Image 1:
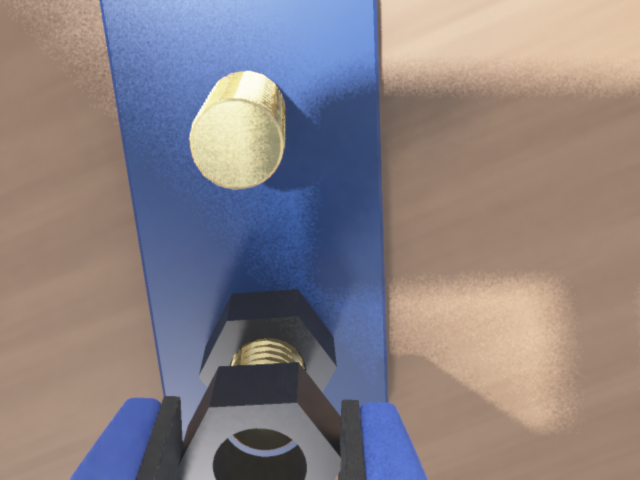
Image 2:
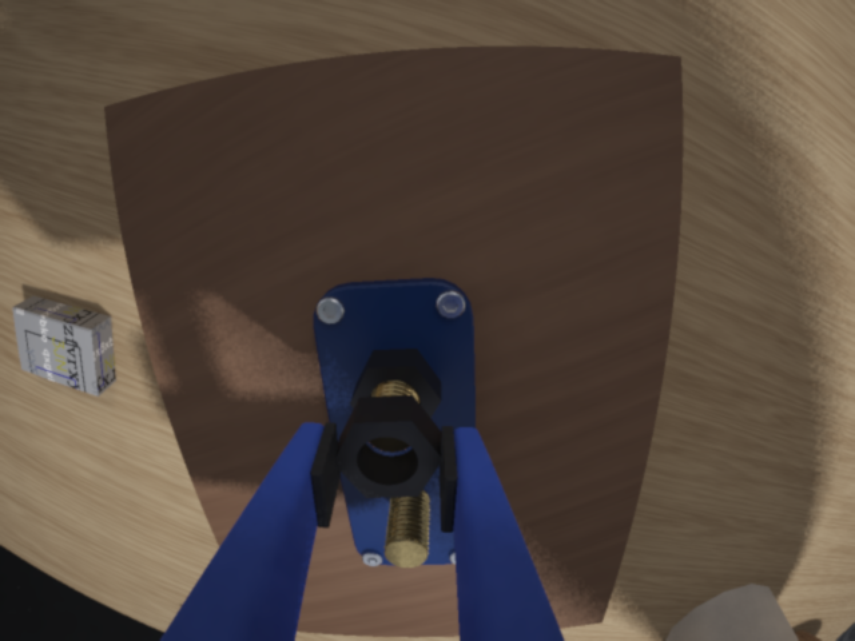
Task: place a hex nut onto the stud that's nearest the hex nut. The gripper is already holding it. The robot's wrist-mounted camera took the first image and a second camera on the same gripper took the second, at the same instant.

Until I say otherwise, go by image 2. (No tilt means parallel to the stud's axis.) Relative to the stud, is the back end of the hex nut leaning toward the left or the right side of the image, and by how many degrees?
Toward the right side, 1.7 degrees
